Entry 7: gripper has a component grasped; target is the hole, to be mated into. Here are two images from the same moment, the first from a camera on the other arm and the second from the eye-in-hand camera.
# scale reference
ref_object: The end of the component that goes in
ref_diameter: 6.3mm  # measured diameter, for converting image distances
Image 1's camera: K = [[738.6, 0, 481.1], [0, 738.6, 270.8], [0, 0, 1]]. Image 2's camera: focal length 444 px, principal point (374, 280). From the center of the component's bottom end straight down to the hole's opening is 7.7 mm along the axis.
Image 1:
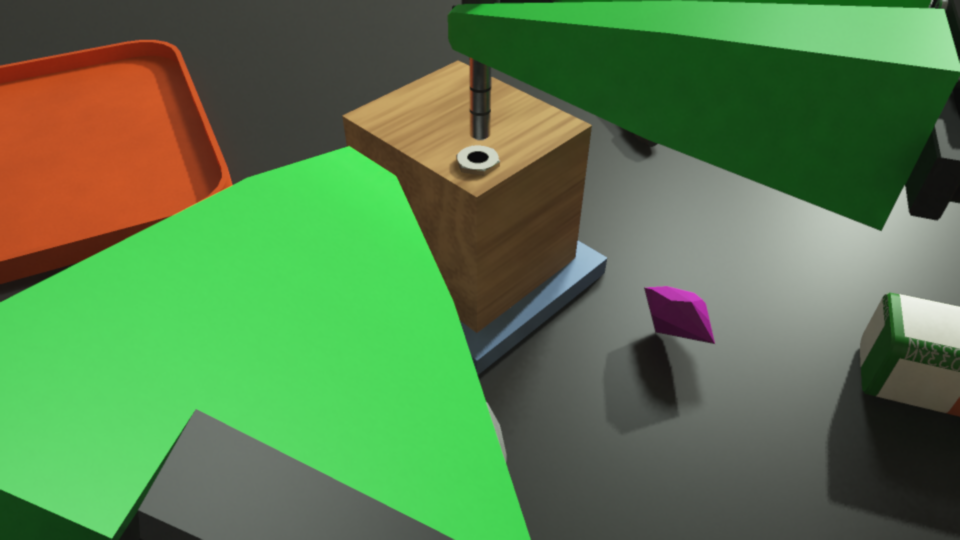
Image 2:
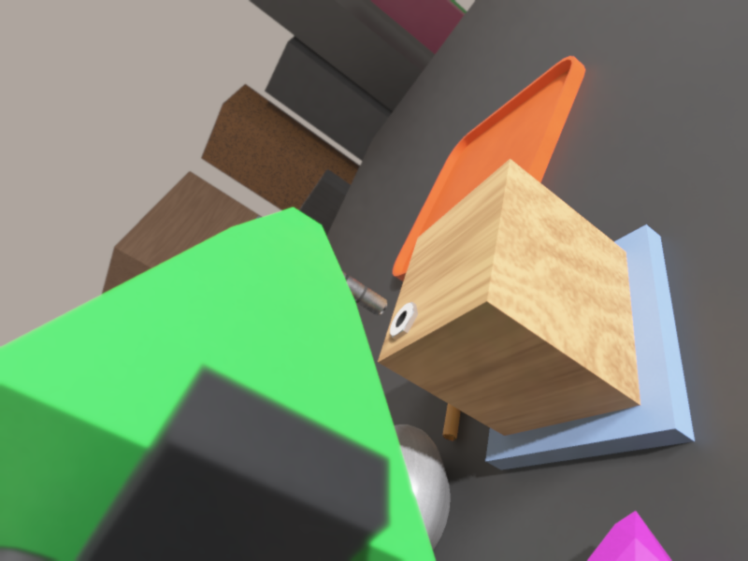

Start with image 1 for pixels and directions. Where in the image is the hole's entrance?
(477, 157)

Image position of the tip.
(480, 136)

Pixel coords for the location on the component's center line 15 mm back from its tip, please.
(480, 92)

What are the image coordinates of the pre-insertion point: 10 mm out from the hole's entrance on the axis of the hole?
(477, 129)

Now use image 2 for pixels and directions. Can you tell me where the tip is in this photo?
(383, 308)

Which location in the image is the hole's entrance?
(401, 319)

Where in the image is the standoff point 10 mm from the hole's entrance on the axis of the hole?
(377, 304)

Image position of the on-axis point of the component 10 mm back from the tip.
(359, 293)

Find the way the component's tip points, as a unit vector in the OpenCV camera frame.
[0.81, 0.53, 0.26]

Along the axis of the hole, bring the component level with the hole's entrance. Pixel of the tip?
(401, 320)

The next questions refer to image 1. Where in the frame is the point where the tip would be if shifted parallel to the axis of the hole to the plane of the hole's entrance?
(480, 157)

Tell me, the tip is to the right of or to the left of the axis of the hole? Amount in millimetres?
Right, 0.7 mm

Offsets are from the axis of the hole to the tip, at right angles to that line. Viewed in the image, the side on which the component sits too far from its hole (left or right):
Right

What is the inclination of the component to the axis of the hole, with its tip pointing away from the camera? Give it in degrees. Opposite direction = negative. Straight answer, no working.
-1

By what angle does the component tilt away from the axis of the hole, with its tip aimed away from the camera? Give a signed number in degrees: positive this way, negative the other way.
-1
